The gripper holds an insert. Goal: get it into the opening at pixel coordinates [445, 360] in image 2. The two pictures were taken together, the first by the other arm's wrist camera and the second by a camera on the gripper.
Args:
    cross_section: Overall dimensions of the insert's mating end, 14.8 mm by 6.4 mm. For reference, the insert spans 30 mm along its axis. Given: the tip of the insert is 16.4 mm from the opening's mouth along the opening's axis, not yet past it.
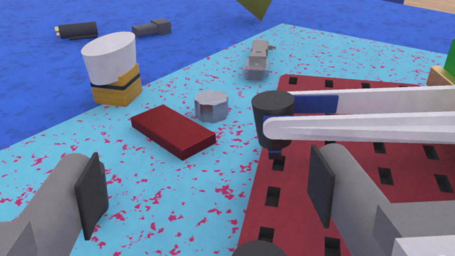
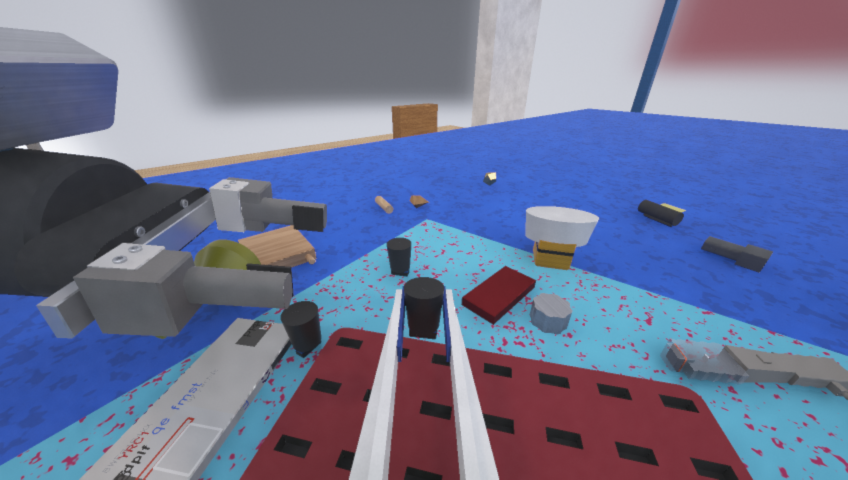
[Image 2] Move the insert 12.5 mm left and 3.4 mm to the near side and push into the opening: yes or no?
No. That move goes the wrong way. Swing the insert's upper end 6° to the near side, pivoting on its tip. Twist it 4° clockwise, as seen from its upper end. Shift the insert 12.5 mm right and 3.4 mm to the near side. Then push it straight in.

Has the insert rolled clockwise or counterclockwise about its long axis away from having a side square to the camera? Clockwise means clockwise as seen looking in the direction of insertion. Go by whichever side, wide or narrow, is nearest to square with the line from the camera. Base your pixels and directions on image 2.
clockwise

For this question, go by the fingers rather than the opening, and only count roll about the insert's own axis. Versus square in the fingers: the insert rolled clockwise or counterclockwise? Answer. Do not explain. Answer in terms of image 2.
clockwise

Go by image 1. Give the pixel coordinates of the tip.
(275, 151)

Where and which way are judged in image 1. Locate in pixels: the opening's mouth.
(278, 162)

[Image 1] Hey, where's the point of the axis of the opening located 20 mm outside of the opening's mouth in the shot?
(281, 133)

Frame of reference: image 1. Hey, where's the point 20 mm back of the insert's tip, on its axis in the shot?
(273, 118)

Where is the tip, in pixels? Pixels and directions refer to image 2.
(423, 334)

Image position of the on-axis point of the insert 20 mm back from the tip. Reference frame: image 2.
(423, 304)

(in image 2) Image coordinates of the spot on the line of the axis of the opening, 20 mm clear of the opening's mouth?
(446, 335)

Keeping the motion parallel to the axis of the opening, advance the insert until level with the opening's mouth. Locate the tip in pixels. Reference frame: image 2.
(423, 354)

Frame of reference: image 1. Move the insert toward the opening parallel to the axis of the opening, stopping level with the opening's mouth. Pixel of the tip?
(273, 176)

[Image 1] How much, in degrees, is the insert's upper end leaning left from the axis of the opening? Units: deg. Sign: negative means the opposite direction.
6

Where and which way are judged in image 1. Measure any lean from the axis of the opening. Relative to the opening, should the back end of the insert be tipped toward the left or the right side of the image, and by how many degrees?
Toward the right side, 6 degrees
